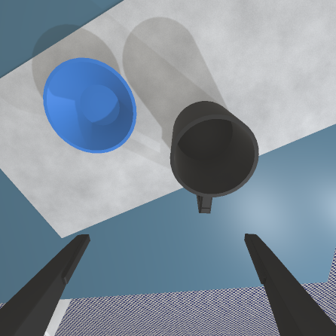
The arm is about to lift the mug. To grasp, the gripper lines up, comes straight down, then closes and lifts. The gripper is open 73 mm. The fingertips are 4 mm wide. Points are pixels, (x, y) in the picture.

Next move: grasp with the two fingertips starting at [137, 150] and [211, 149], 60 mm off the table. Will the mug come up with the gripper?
Yes.
